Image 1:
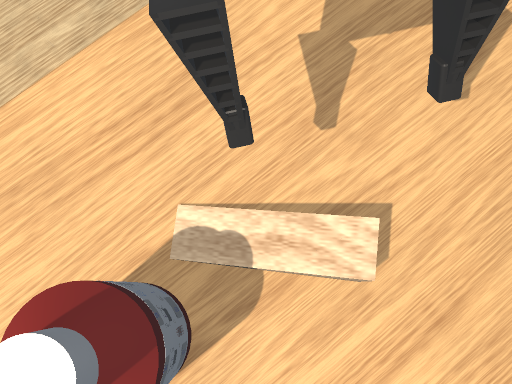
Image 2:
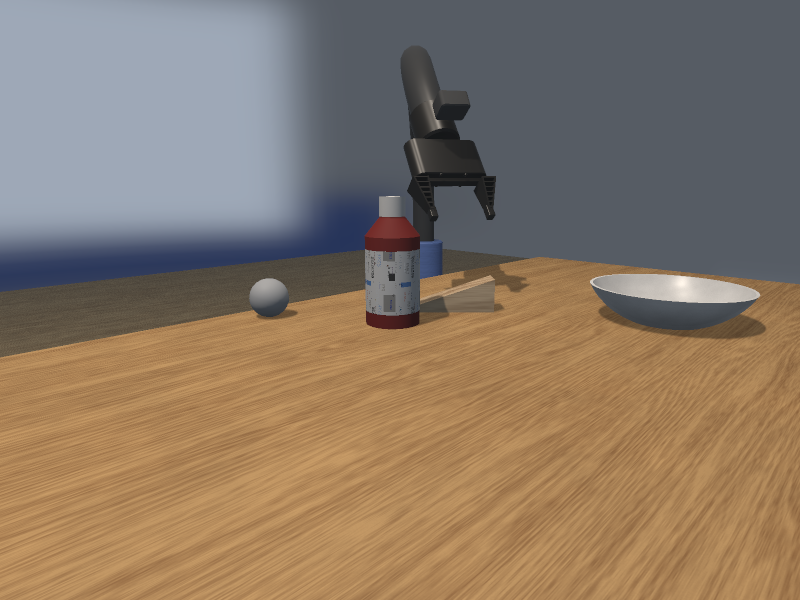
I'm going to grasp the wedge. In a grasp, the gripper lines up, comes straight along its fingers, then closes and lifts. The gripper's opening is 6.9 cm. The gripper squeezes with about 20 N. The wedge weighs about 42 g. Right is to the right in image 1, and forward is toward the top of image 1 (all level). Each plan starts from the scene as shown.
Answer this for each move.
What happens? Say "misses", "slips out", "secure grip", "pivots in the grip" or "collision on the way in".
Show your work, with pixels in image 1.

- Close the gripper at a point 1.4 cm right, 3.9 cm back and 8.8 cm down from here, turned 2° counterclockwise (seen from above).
Open fingertips: (280, 258) and (404, 225)
Their height above the table: 1.9 cm
Way in: a finger hits the wedge at (274, 243).
Answer: collision on the way in

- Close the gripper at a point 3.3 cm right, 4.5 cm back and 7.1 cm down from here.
Open fingertips: (318, 267) and (452, 236)
Their height above the table: 3.5 cm
Way in: clear.
The fingers overlap it by 0.7 cm from their tips.
They meet a corner or a slope.
That's too steep for friction to hold.
Answer: slips out
